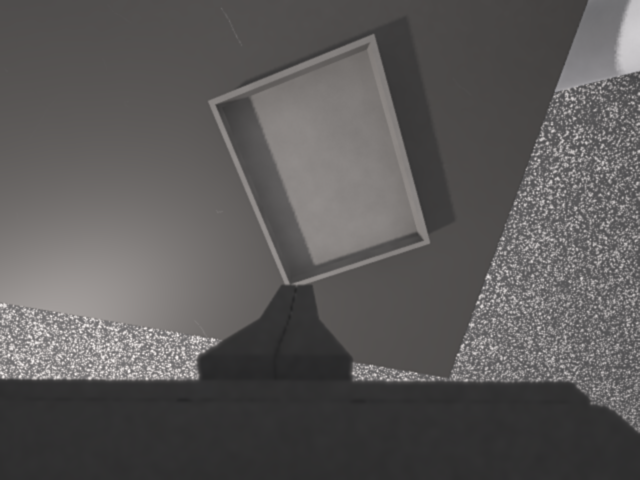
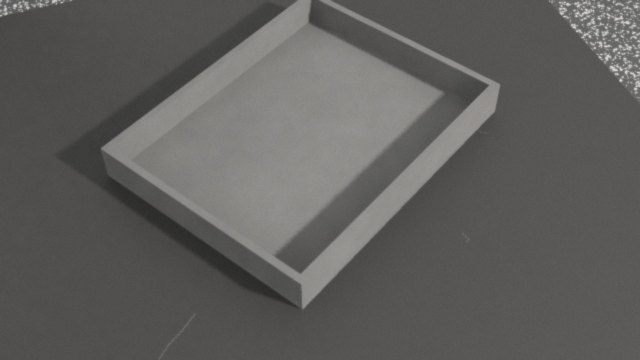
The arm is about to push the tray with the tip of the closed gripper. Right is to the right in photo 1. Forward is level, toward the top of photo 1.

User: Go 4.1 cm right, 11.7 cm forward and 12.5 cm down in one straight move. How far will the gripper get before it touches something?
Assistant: All the way
